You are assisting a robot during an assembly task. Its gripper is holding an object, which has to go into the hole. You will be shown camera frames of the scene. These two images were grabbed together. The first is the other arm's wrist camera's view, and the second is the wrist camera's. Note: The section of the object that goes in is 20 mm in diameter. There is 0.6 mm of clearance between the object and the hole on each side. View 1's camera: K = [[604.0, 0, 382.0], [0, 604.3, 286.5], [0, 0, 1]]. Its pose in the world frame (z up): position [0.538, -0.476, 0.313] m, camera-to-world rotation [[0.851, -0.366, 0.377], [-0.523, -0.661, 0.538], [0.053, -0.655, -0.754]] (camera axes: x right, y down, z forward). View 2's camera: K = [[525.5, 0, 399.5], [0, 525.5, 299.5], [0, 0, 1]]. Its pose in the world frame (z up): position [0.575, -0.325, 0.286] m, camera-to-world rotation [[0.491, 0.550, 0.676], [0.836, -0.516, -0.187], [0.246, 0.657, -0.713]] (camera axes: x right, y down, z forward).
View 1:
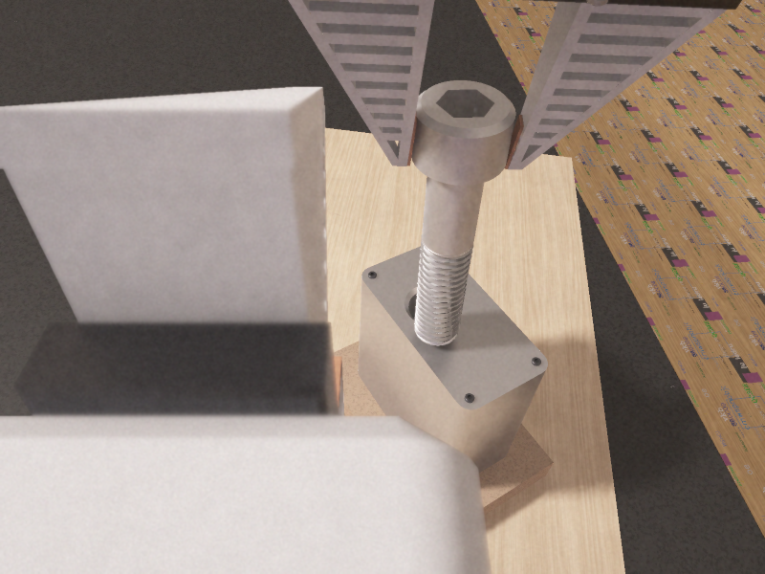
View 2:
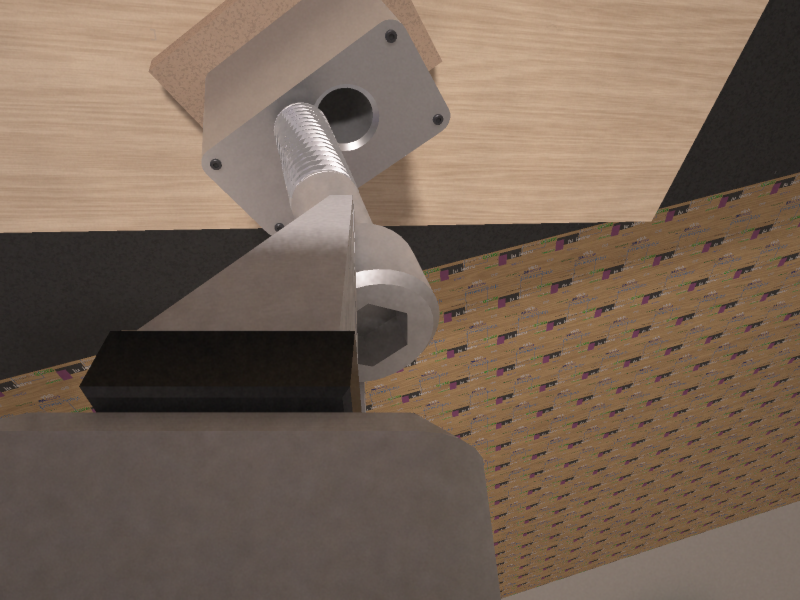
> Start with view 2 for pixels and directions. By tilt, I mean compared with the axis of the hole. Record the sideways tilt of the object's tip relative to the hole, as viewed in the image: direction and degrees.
Left, 2°
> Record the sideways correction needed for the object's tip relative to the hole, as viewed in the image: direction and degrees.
Right, 2°
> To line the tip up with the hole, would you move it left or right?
right
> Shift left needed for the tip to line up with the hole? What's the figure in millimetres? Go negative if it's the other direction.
-16.4
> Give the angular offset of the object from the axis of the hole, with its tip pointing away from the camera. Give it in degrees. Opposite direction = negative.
2
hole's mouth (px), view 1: (431, 304)
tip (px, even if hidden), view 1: (436, 328)
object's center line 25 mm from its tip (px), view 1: (441, 290)
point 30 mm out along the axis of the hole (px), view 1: (439, 260)
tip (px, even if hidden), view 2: (301, 129)
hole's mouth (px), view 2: (345, 118)
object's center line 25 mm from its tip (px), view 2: (311, 159)
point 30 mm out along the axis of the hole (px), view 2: (361, 156)
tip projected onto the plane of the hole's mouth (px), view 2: (300, 124)
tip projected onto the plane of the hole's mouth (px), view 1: (435, 334)
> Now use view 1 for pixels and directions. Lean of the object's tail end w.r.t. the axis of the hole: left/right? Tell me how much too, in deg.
2 degrees left
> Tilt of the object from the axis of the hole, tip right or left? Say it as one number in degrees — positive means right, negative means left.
2
